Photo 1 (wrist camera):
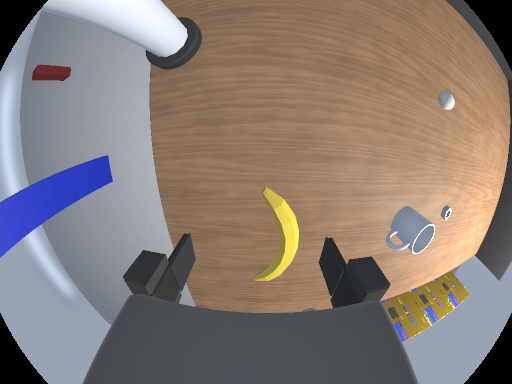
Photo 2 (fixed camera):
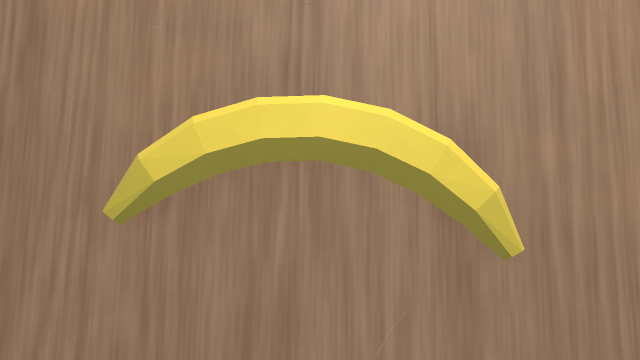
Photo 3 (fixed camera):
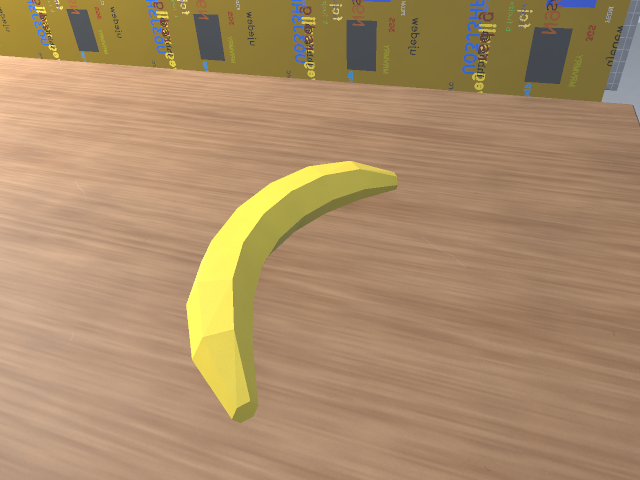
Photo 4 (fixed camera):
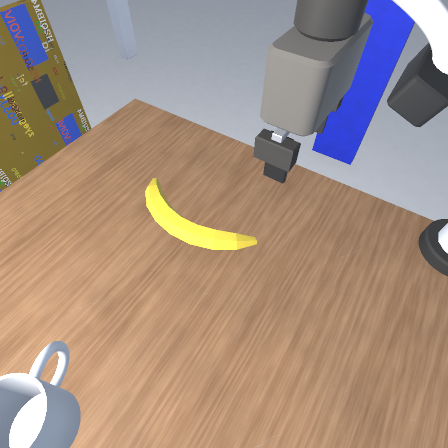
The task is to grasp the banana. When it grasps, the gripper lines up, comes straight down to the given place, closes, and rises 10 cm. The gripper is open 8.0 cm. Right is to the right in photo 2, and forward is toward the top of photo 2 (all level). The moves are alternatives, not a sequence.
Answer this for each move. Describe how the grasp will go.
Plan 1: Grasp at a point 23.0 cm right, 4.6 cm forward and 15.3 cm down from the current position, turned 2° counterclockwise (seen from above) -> The fingers miss it, and close on air.
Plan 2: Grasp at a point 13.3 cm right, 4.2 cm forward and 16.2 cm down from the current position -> It's held firmly, and lifts cleanly.
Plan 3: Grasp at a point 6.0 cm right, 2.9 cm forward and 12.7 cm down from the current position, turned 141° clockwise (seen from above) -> The fingers miss it, and close on air.
